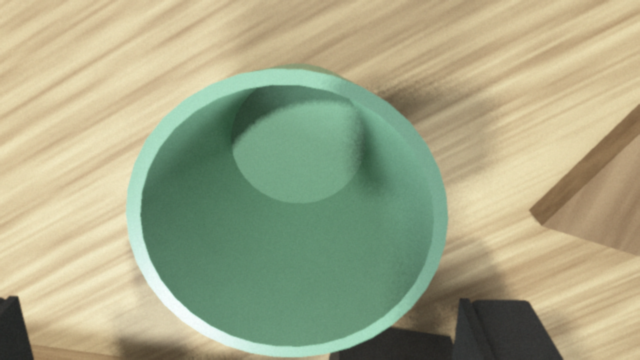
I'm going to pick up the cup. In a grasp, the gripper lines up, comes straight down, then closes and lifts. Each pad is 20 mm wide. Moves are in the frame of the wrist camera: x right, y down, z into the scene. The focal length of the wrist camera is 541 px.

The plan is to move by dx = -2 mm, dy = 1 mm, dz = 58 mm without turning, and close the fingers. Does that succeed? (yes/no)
no
